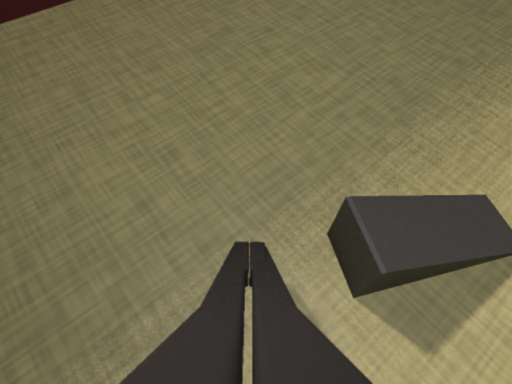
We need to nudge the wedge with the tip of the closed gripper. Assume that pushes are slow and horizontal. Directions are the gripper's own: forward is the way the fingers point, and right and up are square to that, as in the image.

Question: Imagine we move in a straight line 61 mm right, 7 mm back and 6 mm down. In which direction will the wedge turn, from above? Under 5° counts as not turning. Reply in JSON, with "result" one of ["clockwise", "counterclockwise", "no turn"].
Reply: {"result": "counterclockwise"}

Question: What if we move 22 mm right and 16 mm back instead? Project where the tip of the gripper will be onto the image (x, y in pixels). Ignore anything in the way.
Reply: [312, 273]

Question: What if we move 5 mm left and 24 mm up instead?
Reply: [236, 193]

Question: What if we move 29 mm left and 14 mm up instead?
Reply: [172, 216]
